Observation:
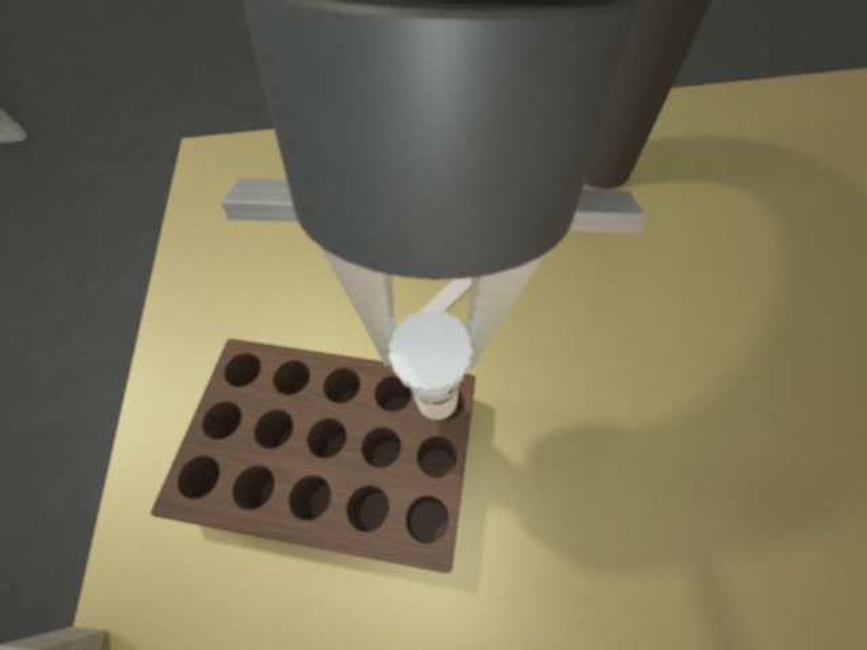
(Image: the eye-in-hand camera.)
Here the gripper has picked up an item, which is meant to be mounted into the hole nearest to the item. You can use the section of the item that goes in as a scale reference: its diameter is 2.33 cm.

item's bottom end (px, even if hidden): (437, 399)
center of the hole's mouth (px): (445, 401)
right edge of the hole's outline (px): (464, 401)
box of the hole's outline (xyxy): [426, 383, 464, 420]
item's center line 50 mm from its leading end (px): (434, 381)
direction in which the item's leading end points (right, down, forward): [0.03, 0.34, 0.94]
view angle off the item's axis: 10°
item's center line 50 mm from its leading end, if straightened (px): (436, 368)
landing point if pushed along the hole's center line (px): (437, 413)

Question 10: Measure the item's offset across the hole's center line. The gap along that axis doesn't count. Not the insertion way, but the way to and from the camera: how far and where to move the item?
8.3 mm farther from the camera

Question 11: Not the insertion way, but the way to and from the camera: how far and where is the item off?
8.3 mm too close to the camera

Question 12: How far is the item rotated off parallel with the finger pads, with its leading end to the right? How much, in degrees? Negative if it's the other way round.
3

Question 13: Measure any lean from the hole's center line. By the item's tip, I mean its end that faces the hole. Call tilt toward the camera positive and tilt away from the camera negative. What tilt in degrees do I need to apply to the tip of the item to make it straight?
+7°

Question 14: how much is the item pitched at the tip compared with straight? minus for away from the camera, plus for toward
-7°

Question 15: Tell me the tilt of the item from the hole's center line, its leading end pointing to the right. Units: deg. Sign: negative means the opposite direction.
1

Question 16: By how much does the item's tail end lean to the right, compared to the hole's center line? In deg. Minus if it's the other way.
-1
